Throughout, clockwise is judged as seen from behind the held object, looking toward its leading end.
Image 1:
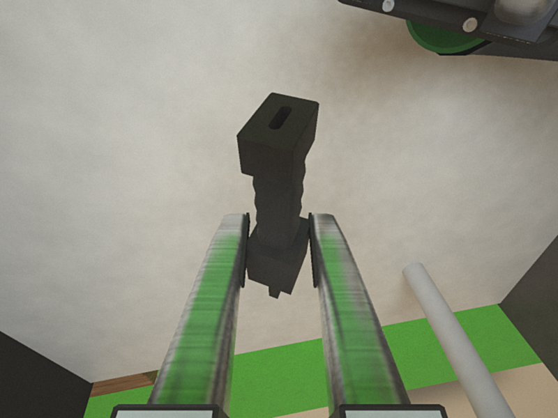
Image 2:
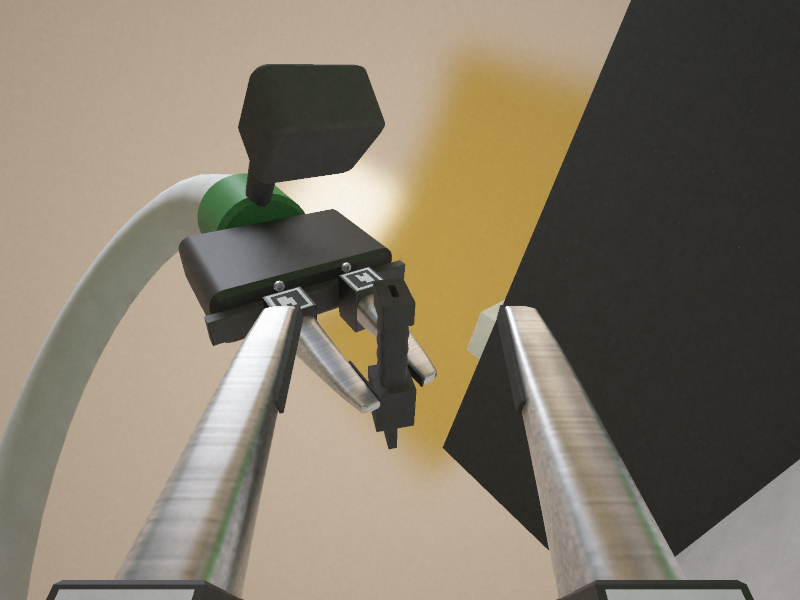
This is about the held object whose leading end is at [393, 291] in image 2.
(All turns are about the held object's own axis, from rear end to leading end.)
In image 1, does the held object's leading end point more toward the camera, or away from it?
toward

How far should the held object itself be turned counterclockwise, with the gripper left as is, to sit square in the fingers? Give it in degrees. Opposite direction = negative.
-21
